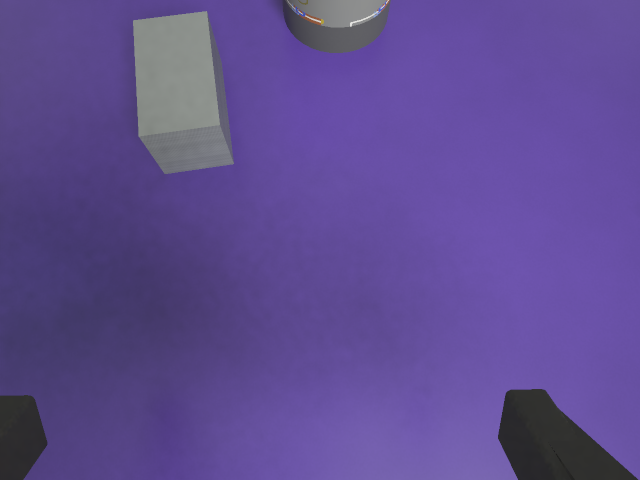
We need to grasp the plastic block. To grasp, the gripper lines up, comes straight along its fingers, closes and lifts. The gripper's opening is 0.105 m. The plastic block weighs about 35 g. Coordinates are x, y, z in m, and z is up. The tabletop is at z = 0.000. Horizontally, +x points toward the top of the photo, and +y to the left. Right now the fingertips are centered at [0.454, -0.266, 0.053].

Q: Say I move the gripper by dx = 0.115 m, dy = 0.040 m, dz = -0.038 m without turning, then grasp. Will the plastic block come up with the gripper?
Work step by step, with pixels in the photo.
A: Open fingertips: [49, 95] and [322, 93]
Their height above the table: 0.015 m
Way in: clear.
The fingers overlap it by 0.023 m from their tips.
Width at the pads: 0.030 m
Once gripped, the pads press on it head-on.
Weight: about 35 g
Center of mass: [185, 94]
The pads can hold that.
Answer: Yes.

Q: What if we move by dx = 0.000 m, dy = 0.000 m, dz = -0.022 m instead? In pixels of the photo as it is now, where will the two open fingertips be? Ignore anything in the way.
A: [88, 415] and [470, 411]

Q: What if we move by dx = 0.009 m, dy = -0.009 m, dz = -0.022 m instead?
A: [124, 382] and [497, 377]

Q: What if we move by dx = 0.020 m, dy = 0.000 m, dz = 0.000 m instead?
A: [58, 330] and [490, 326]

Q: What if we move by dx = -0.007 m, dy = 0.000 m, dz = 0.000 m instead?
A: [36, 453] and [504, 446]

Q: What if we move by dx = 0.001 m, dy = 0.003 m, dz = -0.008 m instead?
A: [50, 414] and [476, 409]
